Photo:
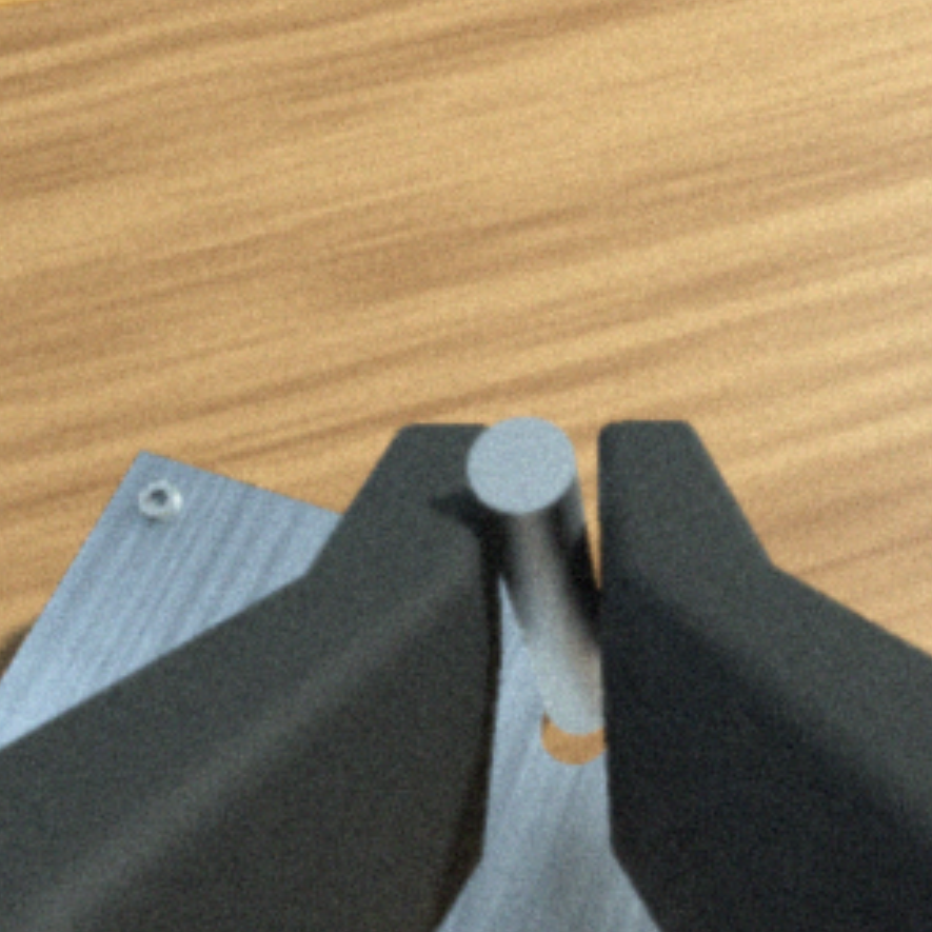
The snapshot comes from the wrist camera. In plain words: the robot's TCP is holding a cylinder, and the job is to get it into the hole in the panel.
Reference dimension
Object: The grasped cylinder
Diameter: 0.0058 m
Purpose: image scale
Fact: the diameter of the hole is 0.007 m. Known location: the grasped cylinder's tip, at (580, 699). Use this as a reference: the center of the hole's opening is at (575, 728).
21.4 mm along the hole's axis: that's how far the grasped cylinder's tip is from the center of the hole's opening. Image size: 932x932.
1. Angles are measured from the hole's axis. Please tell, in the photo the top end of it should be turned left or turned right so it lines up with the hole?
right
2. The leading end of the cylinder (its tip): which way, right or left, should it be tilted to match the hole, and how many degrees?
Left, 3°
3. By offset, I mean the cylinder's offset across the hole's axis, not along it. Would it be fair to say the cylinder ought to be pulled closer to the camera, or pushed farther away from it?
pushed
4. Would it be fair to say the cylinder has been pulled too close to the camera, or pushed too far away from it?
pulled
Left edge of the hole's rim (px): (539, 731)
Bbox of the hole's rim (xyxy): [539, 693, 611, 764]
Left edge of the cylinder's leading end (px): (545, 702)
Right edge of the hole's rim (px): (611, 725)
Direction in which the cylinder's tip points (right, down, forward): [0.02, 0.49, 0.87]
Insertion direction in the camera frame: [-0.04, 0.50, 0.86]
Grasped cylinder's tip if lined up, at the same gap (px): (570, 651)
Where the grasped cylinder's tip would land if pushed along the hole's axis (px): (584, 771)
